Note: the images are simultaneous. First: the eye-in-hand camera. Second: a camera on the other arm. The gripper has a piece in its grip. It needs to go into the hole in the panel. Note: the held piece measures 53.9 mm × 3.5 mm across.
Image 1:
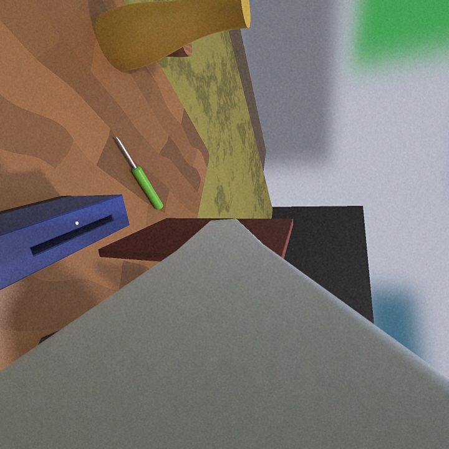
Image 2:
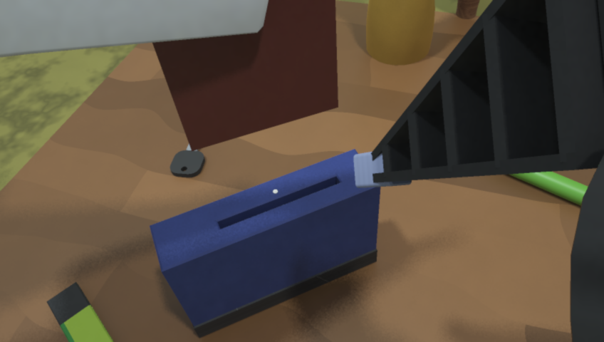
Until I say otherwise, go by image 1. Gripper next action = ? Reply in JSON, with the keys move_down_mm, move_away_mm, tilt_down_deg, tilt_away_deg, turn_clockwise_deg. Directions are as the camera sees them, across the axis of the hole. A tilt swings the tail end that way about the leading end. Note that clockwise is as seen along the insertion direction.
{"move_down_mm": -0.1, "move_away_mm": 0.2, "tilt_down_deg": 0, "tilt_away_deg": 0, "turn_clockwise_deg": -4}
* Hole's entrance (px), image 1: (79,231)
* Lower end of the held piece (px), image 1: (138,233)
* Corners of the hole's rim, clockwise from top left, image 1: (30,247), (112,214), (113,220), (33,255)
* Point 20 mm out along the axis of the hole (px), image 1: (105,232)
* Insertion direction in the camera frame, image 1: [-0.94, -0.01, 0.34]
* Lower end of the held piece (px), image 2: (265,125)
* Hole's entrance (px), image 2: (280,200)
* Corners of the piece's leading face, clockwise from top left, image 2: (189,144), (334,101), (338,107), (191,151)
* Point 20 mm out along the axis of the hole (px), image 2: (274,169)
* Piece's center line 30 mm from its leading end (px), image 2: (252,54)
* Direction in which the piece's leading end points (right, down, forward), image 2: [0.08, 0.65, 0.75]
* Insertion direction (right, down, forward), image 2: [0.08, 0.65, 0.75]
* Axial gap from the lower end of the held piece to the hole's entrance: 44 mm
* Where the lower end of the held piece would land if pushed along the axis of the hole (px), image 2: (279,201)
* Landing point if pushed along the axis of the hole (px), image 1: (78,231)
